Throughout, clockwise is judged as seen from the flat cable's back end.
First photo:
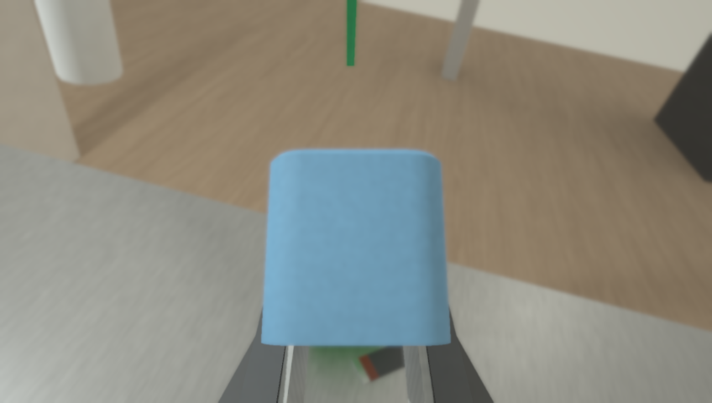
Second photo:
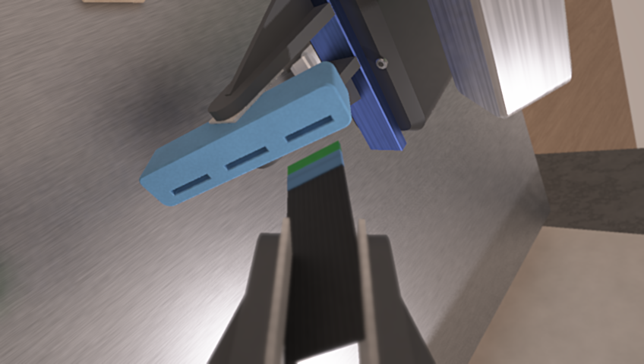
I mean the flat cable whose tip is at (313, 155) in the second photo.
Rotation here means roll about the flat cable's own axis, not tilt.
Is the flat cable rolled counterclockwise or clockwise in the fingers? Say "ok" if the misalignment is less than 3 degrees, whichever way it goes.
Counterclockwise
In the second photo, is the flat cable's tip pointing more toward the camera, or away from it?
Away
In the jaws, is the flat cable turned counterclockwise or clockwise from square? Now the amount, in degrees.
Counterclockwise, 30 degrees
